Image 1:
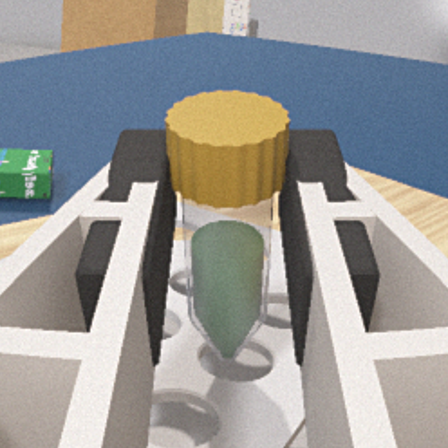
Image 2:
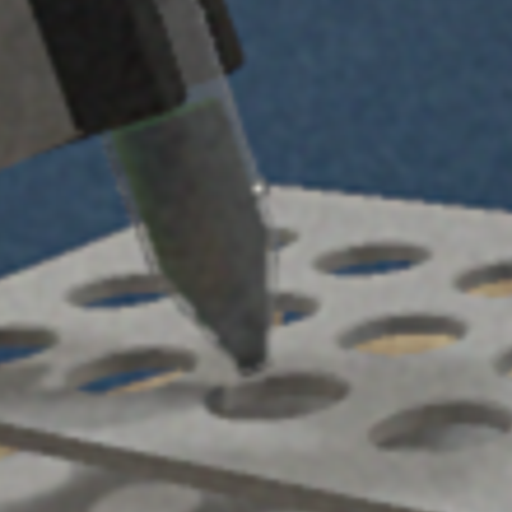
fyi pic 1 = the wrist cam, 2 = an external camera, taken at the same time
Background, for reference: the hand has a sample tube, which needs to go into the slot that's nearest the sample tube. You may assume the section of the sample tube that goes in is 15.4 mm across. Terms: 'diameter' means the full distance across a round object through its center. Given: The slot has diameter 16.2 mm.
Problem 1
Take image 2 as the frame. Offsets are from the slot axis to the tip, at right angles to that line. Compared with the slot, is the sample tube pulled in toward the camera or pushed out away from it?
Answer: Pushed out
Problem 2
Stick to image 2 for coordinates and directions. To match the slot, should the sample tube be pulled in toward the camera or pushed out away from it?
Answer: Pulled in
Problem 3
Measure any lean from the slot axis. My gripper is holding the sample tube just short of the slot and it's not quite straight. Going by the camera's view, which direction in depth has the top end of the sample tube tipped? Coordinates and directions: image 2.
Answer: Away from the camera
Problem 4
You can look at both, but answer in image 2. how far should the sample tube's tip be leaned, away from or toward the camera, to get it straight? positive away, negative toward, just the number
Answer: +8°
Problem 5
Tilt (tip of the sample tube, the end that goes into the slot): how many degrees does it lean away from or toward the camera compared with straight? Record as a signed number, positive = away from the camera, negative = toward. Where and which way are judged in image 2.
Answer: -8°
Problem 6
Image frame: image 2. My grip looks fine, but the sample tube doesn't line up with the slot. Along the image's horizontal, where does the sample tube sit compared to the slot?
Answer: To the left of it.
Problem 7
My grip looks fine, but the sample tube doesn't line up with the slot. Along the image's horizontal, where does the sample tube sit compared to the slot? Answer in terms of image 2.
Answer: To the left of it.
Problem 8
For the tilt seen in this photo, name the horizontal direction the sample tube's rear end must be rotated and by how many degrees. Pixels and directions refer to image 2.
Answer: Right, 12°
